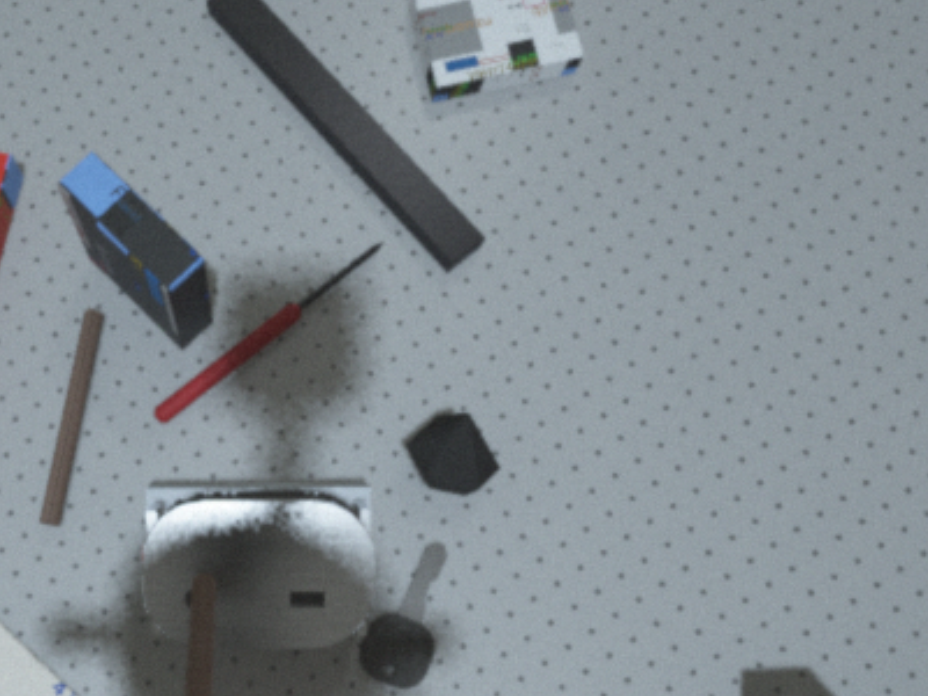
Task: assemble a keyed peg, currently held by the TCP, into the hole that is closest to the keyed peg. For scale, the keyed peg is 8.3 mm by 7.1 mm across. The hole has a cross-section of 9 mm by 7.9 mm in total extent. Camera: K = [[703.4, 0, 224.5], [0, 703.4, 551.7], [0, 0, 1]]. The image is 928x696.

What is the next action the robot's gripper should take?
Tilt the keyed peg's back end 7° left and 17° toward the camera, pivoting on its tip. Move the keyed peg 0.06 cm left and 0.64 cm away from the camera. Then push it straight in.
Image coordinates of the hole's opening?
[197, 599]
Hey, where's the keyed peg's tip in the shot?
[204, 582]
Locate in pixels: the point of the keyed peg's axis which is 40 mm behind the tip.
[199, 670]
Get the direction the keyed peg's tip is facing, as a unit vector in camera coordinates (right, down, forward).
[0.00, -0.53, 0.85]
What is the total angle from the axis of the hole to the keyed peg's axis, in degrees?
18°
